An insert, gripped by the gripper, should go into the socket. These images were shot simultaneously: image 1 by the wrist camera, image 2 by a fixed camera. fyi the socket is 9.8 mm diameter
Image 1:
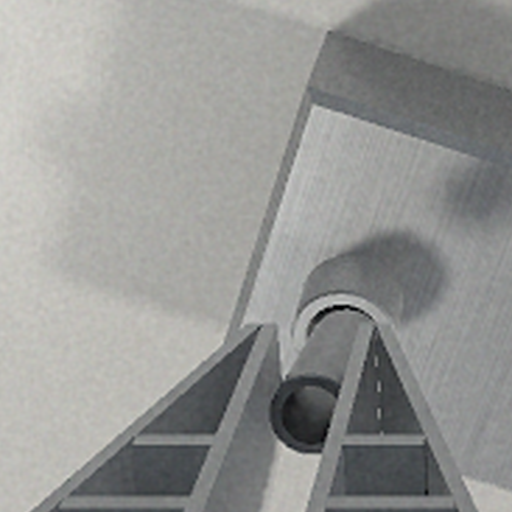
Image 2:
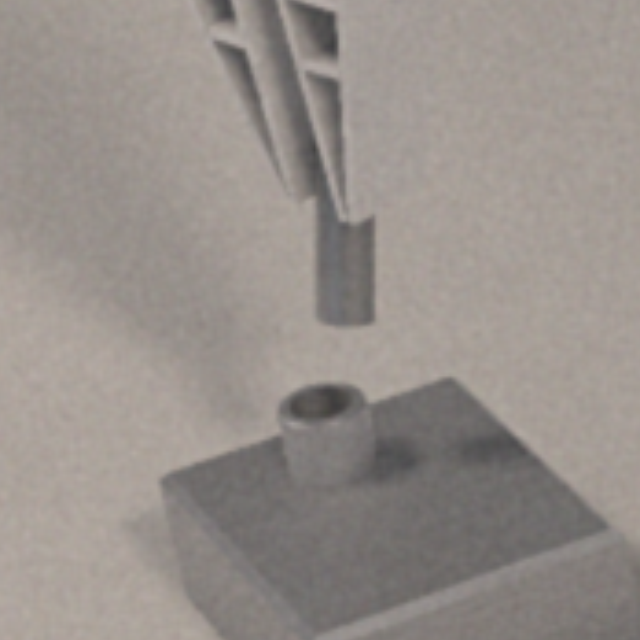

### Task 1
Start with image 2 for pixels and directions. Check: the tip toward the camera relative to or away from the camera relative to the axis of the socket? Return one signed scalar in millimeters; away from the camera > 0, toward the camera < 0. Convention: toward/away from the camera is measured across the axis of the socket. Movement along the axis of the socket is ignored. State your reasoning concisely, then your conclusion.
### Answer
Image 2: tip at (345,318), socket at (321,403)
Image 1: tip at (347,345), socket at (343,337)
Let g be the gap along the axis, d the offset away from image 2's camera, and s the offset to the right in image 2
s ≈ 6.2 mm
In image 2 it looks 11.7 mm out along the axis: 0.88 g + 0.47 d = 11.7
In image 1 it looks 0.7 mm across the axis (right is positive): -0.92 d + 0.38 s = 0.7
Solving: g = 12.3 mm, d = 1.8 mm
Answer: 1.8

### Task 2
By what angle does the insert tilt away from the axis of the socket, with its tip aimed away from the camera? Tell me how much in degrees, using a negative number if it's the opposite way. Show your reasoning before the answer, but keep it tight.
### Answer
If it were straight, the insert would be seen about 63° from end-on
It's seen about 73° from end-on
Its back end leans 73 - 63 = 10° away from the camera, so its tip points toward the camera
Answer: -10

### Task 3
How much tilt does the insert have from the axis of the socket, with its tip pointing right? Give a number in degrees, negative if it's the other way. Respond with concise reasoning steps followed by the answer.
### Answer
Tip at (345,318)
10 mm back along its center line: (345,253)
If it were straight, that would be at (333,258)
The difference has a component of 12.8 px right
At about 6.76 px/mm, that's 12.8 / 6.76 = 1.9 mm
Its back end leans asin(1.9 / 10) = 11° that way, so its tip points left
Answer: -11

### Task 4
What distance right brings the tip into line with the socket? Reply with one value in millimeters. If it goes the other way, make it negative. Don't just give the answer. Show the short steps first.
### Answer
Tip at (345,318), socket at (321,403)
Gap along the axis ≈ 12.3 mm
Pushed straight in, it lands at (360,390)
Its miss has a component of 41.1 px right
Scale that way ≈ 6.63 px/mm
Offset = 41.1 / 6.63 = 6.2 mm
Answer: -6.2
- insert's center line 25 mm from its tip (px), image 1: (314,410)
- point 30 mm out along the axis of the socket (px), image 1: (310,470)
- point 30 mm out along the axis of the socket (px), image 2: (283,223)
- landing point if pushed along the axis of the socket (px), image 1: (359,296)
